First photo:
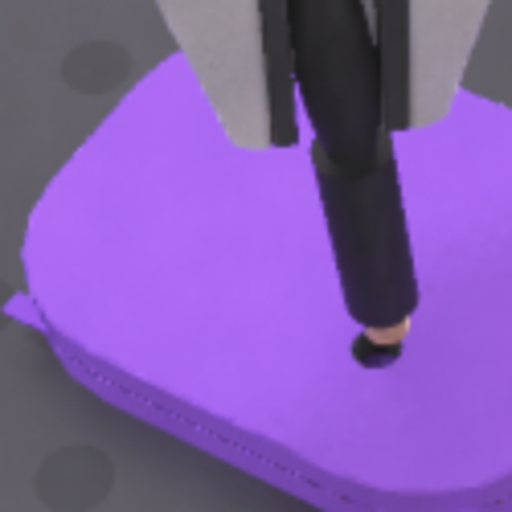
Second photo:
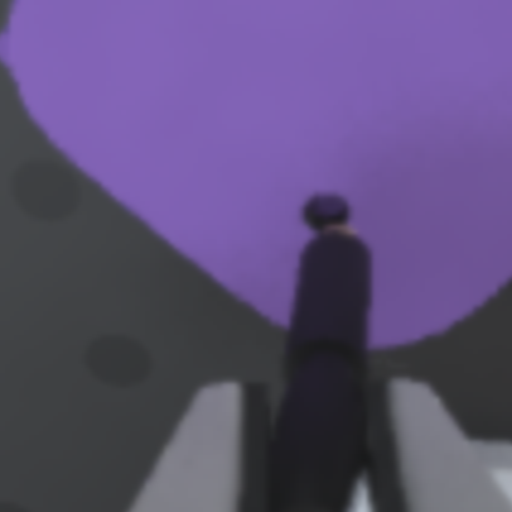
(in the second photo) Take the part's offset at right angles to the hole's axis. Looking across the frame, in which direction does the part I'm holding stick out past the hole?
To the right.

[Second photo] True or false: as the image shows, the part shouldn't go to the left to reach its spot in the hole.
False

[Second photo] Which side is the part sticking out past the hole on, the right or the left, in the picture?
right

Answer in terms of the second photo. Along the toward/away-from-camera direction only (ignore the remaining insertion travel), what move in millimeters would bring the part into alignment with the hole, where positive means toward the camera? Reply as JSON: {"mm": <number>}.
{"mm": 1.3}

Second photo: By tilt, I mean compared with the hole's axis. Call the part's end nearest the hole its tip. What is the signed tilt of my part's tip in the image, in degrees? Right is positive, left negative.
3.1°

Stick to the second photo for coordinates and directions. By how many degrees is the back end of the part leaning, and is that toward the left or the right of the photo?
3.1°, toward the left.

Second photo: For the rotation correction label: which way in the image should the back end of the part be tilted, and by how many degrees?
Right, 3.1°
